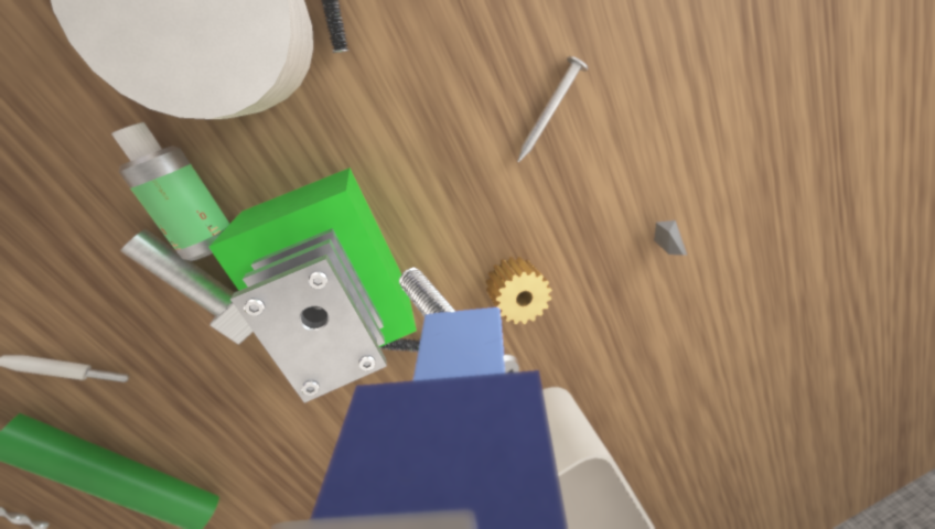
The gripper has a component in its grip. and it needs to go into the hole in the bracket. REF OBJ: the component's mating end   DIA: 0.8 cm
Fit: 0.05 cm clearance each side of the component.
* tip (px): [410, 278]
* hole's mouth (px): [314, 318]
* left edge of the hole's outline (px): [300, 318]
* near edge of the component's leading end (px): [411, 267]
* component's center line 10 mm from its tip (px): [424, 295]
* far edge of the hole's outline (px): [314, 329]
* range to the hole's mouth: 16.4 cm
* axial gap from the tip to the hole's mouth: 16.5 mm
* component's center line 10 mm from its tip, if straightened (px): [413, 292]
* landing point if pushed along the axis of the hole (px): [405, 259]
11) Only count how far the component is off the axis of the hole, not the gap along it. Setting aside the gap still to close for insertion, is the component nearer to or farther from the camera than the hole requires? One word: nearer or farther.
nearer
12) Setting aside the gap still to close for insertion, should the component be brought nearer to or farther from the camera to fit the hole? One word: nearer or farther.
farther
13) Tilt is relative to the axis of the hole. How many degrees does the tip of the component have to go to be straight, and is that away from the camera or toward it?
9°, away from the camera
